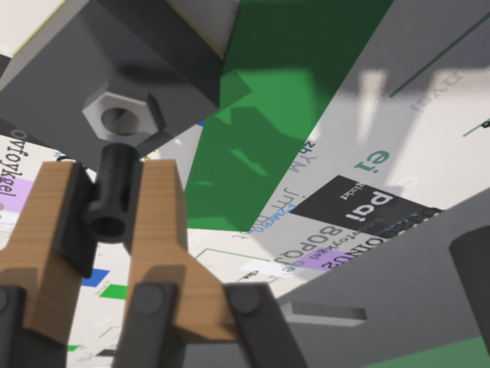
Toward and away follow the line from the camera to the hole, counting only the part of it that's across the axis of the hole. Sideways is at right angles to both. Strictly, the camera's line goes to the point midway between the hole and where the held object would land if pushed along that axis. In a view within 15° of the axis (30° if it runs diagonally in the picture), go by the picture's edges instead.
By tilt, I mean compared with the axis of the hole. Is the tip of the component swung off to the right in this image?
No.

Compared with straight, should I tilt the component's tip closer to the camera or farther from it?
Closer to the camera.

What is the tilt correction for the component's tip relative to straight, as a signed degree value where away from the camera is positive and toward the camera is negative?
-5°

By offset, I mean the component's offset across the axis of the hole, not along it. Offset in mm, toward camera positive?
-2.3 mm

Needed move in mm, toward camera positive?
2.3 mm

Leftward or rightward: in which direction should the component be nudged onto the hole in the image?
Leftward

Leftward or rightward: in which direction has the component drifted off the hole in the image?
Rightward
